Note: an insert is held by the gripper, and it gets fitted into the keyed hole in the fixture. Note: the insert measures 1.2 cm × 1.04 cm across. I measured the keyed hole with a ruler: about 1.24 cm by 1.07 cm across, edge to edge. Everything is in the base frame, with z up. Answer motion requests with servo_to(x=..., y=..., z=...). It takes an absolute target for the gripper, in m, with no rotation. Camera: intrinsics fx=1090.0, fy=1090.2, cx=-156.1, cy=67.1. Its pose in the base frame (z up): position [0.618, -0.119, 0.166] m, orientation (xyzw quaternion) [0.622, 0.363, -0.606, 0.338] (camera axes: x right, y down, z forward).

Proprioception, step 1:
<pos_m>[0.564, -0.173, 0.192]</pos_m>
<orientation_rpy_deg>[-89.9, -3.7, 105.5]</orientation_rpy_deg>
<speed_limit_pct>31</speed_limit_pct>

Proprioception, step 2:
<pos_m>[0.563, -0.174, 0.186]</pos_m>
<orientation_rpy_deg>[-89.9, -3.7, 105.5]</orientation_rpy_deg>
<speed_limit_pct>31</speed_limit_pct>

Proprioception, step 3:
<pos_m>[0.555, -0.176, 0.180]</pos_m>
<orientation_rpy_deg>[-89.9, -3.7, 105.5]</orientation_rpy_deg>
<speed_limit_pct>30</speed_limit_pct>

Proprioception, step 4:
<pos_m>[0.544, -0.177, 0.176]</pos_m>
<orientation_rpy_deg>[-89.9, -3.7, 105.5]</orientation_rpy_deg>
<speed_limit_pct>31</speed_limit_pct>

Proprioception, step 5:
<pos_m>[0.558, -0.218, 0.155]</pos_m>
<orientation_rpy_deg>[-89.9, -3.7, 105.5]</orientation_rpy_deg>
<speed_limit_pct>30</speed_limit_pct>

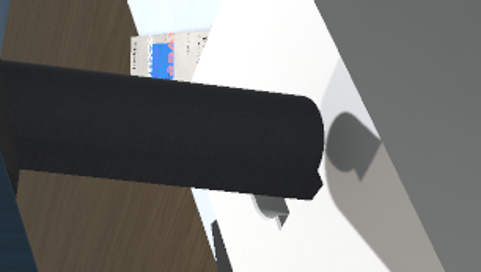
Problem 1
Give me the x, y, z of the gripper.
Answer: [0.558, -0.218, 0.155]
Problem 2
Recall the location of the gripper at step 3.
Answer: [0.555, -0.176, 0.180]
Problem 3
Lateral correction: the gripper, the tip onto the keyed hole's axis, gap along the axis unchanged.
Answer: servo_to(x=0.554, y=-0.235, z=0.155)
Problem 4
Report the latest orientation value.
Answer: [-89.9, -3.7, 105.5]
